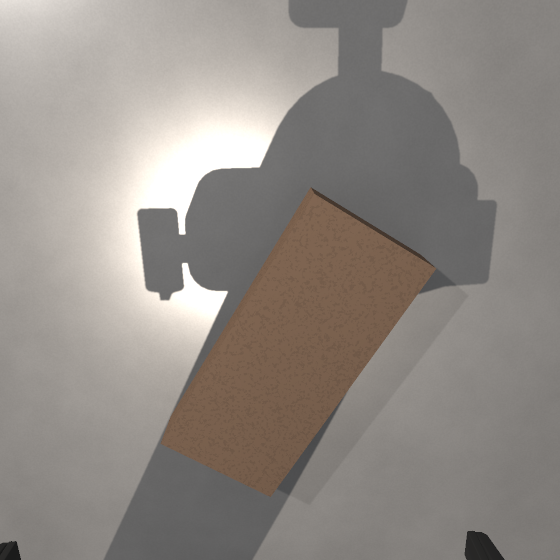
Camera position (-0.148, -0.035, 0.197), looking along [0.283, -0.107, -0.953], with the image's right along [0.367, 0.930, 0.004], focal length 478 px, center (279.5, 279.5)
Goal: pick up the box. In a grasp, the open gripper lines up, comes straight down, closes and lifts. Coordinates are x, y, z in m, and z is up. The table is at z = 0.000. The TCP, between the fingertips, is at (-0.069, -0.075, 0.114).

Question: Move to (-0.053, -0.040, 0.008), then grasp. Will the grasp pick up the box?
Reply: No

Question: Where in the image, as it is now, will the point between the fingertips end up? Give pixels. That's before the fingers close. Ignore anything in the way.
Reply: (348, 347)

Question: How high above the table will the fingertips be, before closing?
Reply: 0.008 m

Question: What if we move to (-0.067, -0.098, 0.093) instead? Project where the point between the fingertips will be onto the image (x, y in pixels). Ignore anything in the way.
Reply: (171, 509)
